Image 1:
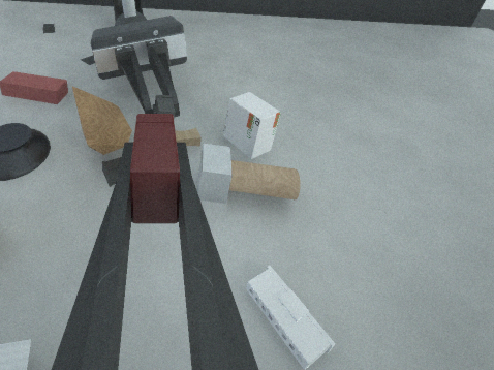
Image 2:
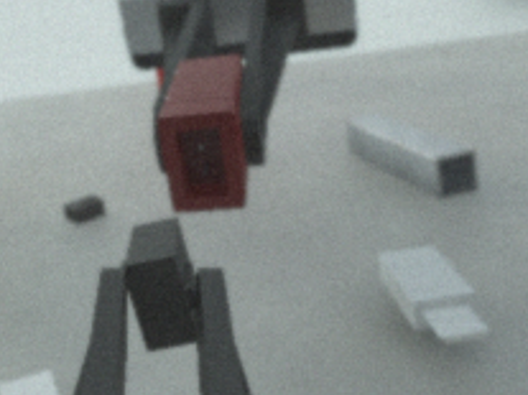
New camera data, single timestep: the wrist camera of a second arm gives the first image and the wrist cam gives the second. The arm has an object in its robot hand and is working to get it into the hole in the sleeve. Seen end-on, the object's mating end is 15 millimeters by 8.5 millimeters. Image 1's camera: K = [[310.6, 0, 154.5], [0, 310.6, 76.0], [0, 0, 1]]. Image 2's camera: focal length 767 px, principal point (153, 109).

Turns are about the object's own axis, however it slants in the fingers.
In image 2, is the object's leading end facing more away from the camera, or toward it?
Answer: Away
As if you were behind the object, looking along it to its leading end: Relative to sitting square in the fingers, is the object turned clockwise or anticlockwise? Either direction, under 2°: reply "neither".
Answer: Anticlockwise
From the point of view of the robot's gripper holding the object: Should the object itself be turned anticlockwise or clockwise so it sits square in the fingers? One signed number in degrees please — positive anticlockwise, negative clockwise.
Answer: -15
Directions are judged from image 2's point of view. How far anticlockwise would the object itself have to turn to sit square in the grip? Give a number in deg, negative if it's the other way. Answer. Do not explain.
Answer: -15
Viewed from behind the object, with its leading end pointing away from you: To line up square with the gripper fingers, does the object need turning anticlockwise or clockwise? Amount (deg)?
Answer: 15° clockwise
